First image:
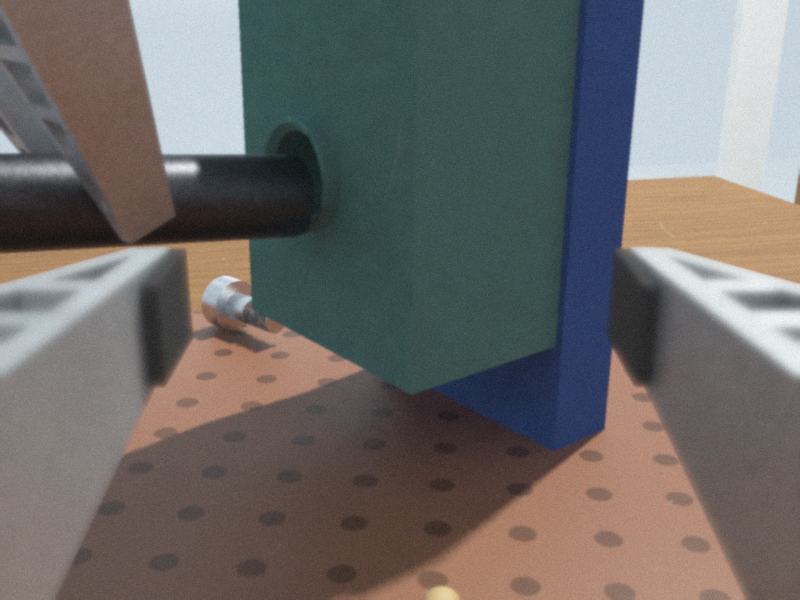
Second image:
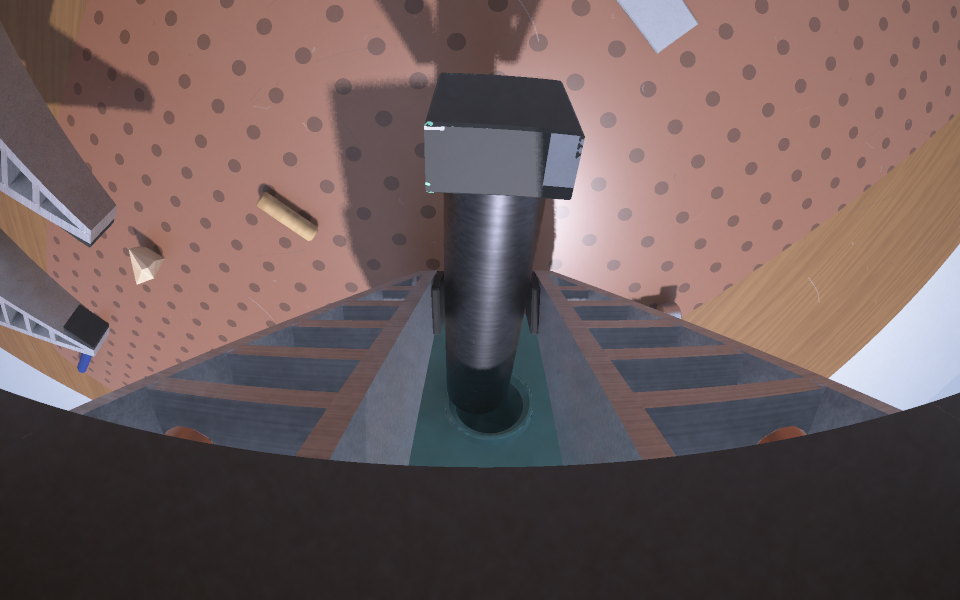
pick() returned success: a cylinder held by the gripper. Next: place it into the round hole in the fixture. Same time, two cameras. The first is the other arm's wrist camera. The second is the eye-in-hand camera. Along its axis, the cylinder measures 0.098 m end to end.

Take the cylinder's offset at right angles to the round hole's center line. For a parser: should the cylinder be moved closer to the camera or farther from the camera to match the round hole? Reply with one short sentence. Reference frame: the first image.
It should be moved farther from the camera.
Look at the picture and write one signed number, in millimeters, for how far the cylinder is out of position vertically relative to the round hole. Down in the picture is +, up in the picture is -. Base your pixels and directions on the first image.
+4.9 mm
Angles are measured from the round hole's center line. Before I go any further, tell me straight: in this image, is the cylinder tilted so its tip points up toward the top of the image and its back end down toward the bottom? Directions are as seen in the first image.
No
